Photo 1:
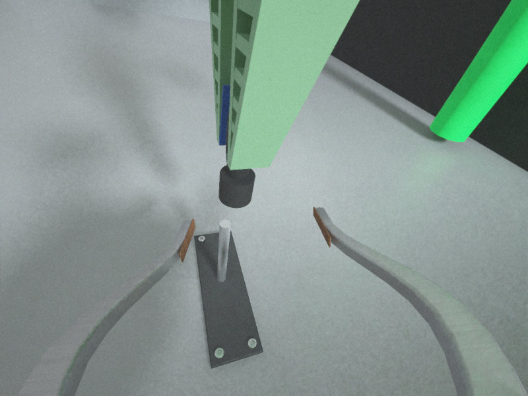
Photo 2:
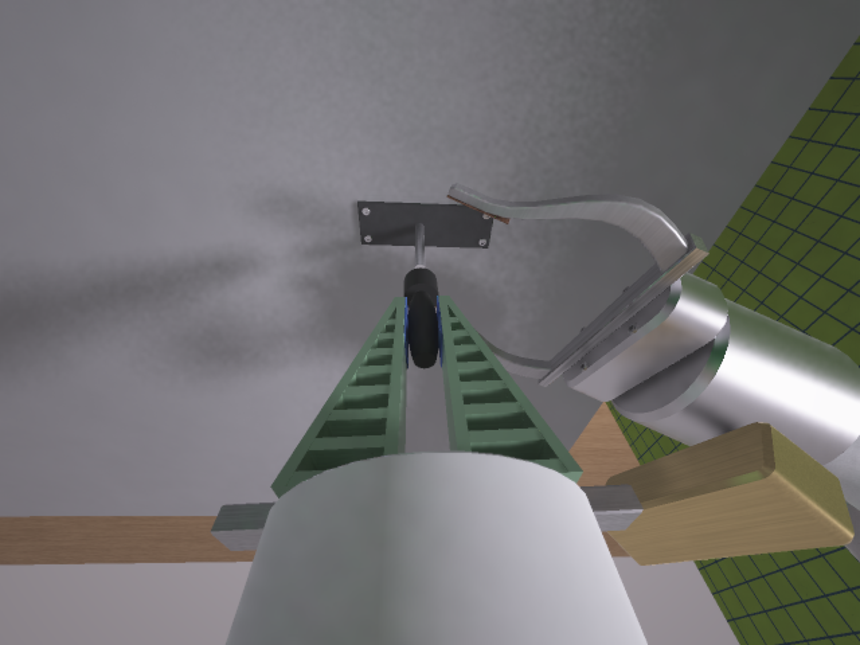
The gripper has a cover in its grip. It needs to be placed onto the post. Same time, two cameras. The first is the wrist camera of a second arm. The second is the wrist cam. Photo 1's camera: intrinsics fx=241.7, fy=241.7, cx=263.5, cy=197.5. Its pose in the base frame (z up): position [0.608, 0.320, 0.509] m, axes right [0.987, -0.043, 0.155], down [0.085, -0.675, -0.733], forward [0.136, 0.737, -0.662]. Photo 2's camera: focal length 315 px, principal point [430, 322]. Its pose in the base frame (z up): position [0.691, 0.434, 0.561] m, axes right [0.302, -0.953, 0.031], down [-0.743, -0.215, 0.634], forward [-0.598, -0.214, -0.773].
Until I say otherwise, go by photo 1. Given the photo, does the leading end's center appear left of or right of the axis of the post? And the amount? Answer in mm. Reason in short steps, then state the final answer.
Leading end at [235, 196], post at [225, 223]
Gap along the axis ≈ 19.5 mm
Pushed straight on, it lands at [232, 222]
Its miss has a component of 7.1 px right
Scale that way ≈ 1.83 px/mm
Offset = 7.1 / 1.83 = 3.9 mm
Final answer: right, 3.9 mm

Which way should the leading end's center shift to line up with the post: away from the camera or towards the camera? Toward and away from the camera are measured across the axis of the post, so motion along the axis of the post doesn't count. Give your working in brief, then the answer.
Photo 1: leading end at [235, 196], post at [225, 223]
Photo 2: leading end at [420, 281], post at [420, 269]
Let g be the gap along the axis, d the offset away from photo 1's camera, and s the offset to the right in photo 1
s ≈ 3.9 mm
In photo 1 it looks 13.6 mm out along the axis: 0.66 g + 0.75 d - 0.02 s = 13.6
In photo 2 it looks 0.1 mm across the axis (right is positive): -0.95 d + 0.3 s = 0.1
Solving: g = 19.4 mm, d = 1.1 mm
Final answer: towards

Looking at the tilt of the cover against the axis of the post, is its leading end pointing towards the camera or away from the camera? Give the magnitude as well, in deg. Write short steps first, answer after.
If it were straight, the cover would be seen about 48° from end-on
It's seen about 47° from end-on
Its tail end leans 48 - 47 = 1° towards the camera, so its leading end points away from the camera
Final answer: away, 1°
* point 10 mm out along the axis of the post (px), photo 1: [226, 210]
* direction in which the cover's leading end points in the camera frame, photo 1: [-0.16, 0.72, 0.68]
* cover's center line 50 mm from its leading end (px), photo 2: [424, 353]
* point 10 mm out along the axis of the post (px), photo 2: [420, 278]
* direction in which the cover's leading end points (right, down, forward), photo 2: [-0.05, -0.63, 0.77]
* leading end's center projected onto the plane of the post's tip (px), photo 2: [420, 262]
